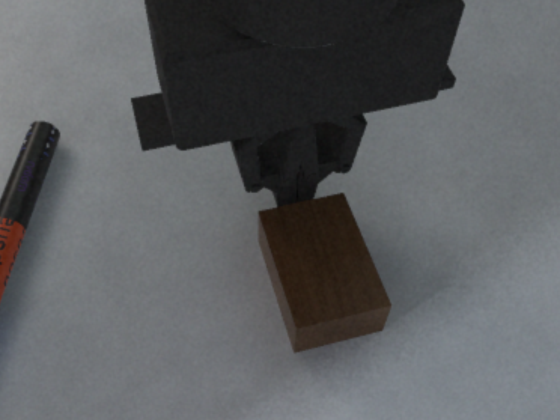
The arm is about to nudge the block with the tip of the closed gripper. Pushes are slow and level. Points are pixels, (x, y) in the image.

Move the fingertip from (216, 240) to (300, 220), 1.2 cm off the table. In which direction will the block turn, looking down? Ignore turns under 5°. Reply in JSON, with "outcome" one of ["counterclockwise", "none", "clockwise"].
{"outcome": "clockwise"}
